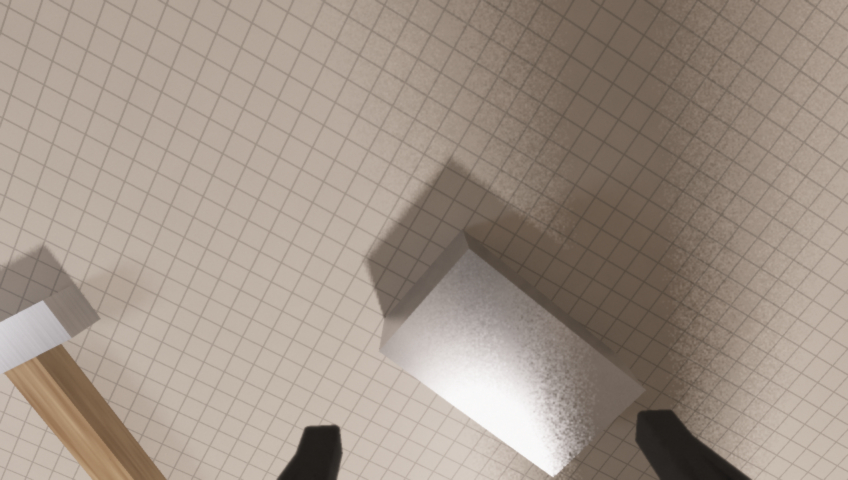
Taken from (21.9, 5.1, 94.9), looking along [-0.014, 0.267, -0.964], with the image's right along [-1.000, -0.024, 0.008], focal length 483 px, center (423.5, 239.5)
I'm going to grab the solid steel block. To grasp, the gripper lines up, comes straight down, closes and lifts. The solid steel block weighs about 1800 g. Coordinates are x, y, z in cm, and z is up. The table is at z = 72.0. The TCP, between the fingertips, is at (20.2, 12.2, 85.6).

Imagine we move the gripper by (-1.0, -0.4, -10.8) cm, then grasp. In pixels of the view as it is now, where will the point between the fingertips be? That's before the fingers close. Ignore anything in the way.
(477, 265)

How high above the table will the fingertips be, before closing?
2.8 cm

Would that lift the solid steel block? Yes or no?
No

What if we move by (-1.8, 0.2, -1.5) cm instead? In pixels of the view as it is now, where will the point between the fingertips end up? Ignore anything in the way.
(549, 403)
